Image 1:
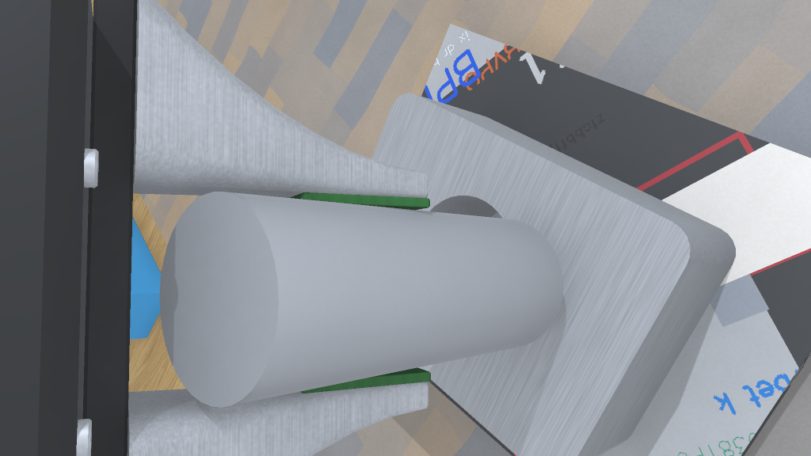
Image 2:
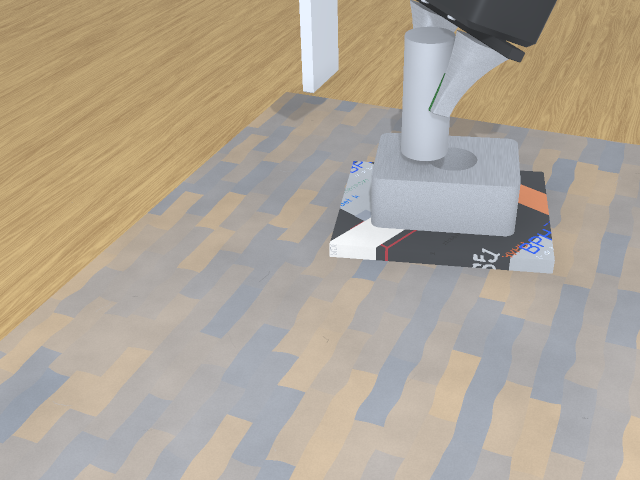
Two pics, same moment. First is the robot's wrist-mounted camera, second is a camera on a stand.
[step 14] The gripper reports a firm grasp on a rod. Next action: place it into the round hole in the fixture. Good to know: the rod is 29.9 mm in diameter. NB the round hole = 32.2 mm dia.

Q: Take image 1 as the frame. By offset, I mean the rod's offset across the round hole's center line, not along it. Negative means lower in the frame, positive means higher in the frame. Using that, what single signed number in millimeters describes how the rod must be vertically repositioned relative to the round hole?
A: +6.6 mm

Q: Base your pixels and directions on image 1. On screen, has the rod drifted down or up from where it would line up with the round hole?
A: Down

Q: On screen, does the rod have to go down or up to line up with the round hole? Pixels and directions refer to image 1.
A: Up

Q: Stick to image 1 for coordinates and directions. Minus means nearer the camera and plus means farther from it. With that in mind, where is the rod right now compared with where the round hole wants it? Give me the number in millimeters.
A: -17.3 mm
